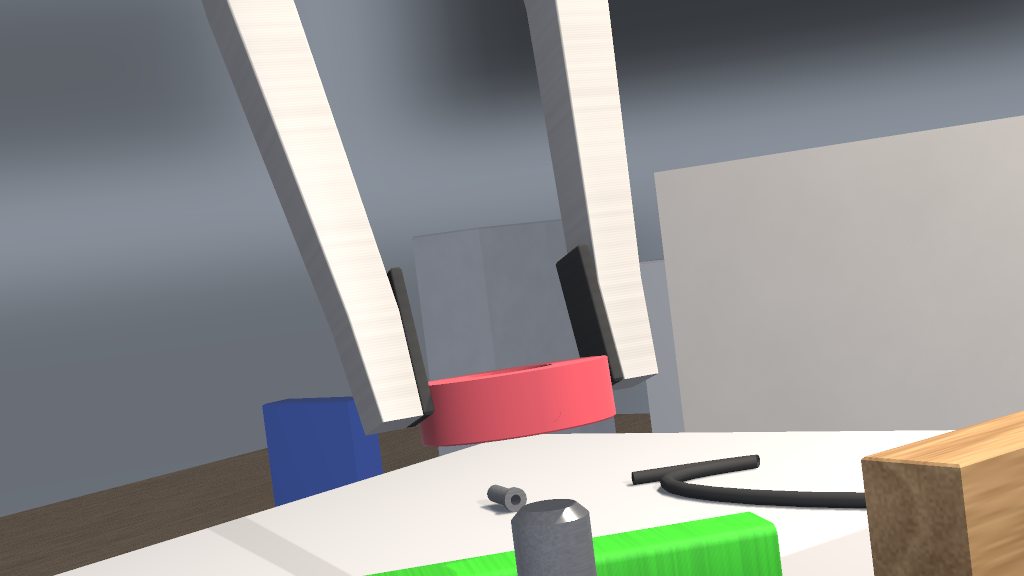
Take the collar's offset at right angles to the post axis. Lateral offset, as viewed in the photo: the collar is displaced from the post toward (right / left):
Left

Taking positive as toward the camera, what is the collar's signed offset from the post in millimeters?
-6.9 mm

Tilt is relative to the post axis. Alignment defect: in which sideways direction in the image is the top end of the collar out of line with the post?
Left

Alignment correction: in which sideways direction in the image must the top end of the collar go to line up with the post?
Right

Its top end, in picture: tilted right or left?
left

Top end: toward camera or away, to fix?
toward
